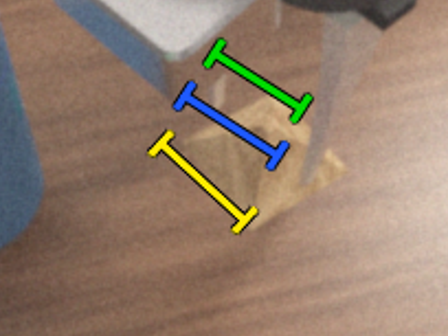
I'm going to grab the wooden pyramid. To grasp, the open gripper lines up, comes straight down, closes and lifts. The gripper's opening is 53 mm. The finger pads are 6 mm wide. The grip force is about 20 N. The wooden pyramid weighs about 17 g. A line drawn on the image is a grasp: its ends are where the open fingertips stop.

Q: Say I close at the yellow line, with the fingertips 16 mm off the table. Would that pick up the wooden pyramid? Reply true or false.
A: false
